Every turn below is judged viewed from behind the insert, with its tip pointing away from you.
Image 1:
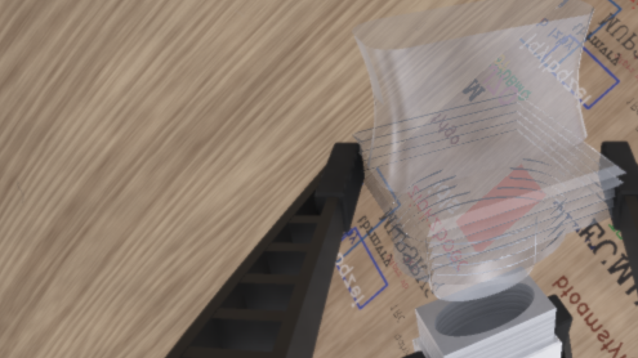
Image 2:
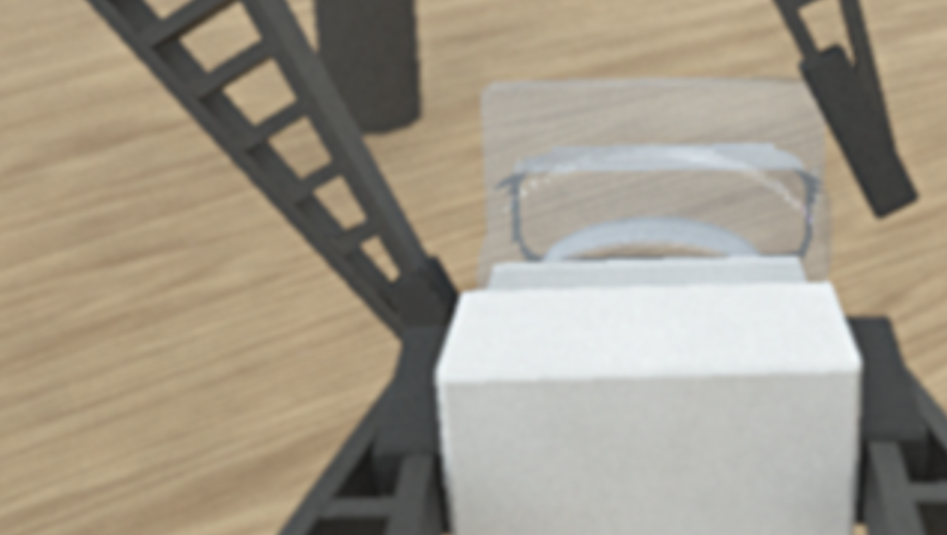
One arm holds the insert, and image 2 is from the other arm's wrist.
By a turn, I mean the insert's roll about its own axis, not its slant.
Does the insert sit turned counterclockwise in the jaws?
Yes
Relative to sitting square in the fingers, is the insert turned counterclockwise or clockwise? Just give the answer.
Counterclockwise
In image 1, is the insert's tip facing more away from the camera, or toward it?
Away
